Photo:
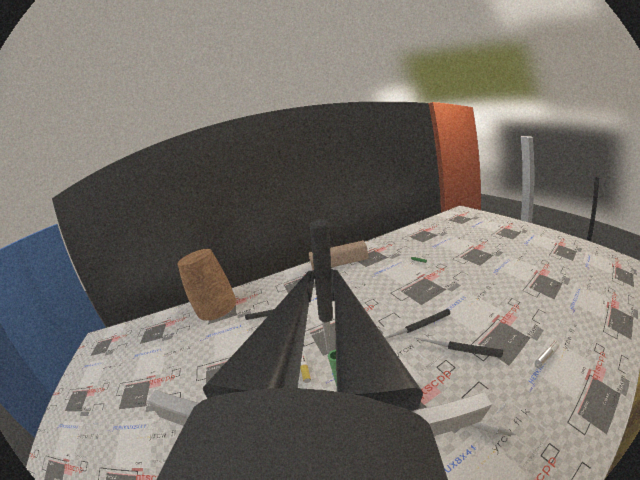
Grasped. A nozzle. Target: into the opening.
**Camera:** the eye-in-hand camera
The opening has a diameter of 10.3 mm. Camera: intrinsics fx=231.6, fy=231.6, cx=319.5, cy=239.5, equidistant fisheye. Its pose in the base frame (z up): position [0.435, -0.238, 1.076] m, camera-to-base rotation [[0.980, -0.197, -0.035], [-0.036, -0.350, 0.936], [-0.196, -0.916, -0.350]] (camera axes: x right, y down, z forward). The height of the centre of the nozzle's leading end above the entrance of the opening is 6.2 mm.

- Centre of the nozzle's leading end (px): (328, 353)
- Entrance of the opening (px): (335, 355)
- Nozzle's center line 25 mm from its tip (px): (327, 338)
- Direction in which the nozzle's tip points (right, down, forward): [0.06, 0.86, 0.50]
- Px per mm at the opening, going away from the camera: 0.8
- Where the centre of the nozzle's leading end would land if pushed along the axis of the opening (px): (329, 357)
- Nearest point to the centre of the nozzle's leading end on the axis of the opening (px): (334, 351)
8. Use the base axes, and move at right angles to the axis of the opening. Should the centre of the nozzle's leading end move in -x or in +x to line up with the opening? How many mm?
6 mm +x
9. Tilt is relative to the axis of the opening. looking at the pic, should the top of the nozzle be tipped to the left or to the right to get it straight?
left
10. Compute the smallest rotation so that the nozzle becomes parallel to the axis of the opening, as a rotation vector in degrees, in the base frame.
[-9, -7, 0]
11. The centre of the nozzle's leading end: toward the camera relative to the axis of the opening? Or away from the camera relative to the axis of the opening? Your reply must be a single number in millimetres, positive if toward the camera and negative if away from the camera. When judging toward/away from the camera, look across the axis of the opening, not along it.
1
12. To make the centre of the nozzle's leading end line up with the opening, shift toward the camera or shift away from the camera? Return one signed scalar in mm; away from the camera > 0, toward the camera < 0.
1
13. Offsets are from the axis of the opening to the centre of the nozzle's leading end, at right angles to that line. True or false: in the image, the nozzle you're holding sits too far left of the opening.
True
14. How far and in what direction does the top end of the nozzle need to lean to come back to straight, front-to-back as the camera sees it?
10° away from the camera
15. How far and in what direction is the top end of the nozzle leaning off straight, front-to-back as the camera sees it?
10° toward the camera
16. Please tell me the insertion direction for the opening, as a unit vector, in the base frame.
[0.00, 0.00, -1.00]
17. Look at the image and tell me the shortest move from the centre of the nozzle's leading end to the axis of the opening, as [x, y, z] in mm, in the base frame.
[5.6, 1.7, 0.0]
